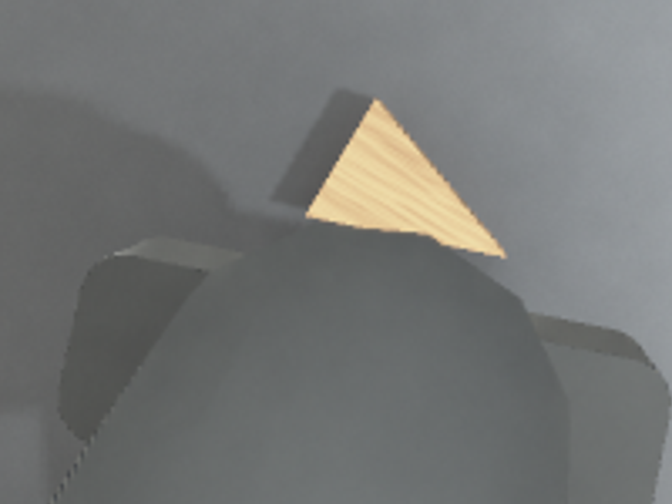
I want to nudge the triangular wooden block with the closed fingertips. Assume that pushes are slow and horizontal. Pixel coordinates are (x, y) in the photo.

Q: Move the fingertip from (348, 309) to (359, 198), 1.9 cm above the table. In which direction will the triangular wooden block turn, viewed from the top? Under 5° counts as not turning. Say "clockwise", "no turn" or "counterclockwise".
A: clockwise
